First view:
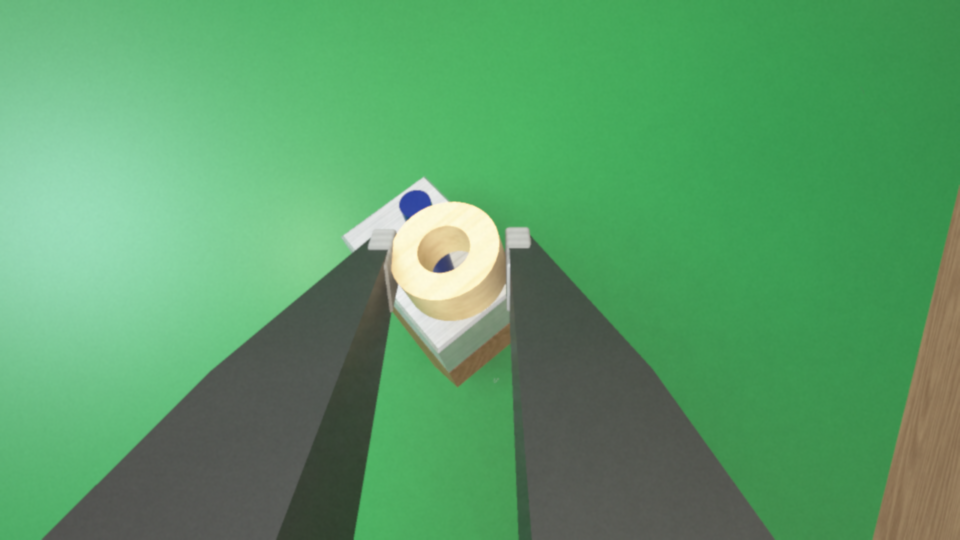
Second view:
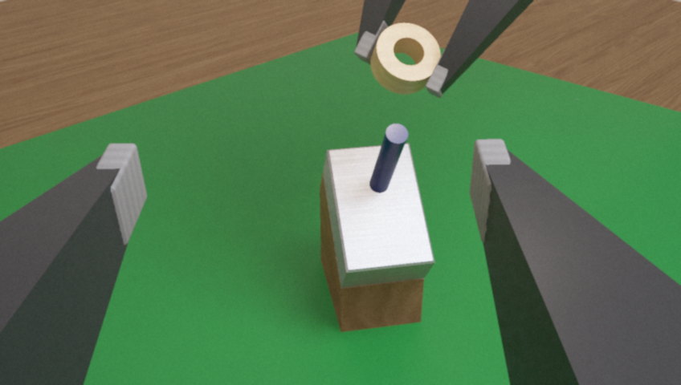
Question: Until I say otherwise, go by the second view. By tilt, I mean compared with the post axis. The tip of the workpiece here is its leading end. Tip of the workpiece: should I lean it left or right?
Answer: Right.
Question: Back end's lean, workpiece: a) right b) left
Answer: a
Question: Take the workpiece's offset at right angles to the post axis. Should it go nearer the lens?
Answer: Yes
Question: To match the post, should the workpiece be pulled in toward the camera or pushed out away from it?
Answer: Pulled in
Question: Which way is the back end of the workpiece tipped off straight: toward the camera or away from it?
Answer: The back end is tipped toward the camera.
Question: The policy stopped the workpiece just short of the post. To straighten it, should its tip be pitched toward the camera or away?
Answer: Its tip should be pitched toward the camera.
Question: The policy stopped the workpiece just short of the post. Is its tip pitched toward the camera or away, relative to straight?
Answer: Its tip is pitched away from the camera.
